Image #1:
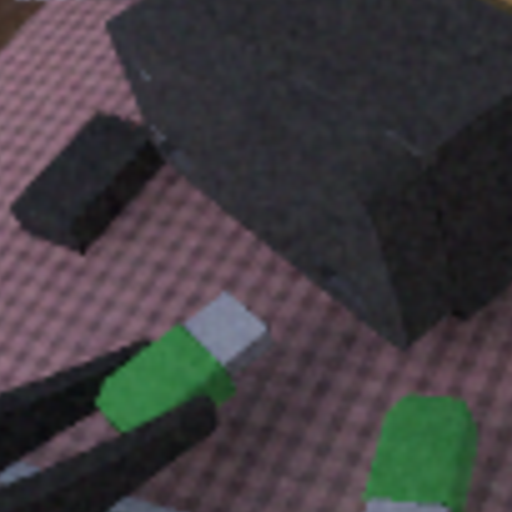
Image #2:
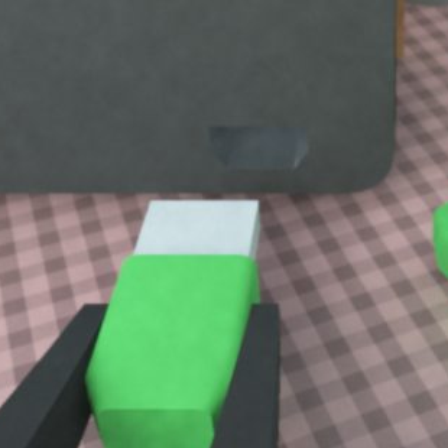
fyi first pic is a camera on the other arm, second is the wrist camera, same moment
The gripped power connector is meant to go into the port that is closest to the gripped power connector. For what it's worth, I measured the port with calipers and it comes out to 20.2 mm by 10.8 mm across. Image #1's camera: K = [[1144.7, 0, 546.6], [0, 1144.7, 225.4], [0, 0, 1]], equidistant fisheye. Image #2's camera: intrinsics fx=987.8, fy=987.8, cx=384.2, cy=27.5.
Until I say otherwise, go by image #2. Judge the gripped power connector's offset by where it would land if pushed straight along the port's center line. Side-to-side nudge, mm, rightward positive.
6.9 mm
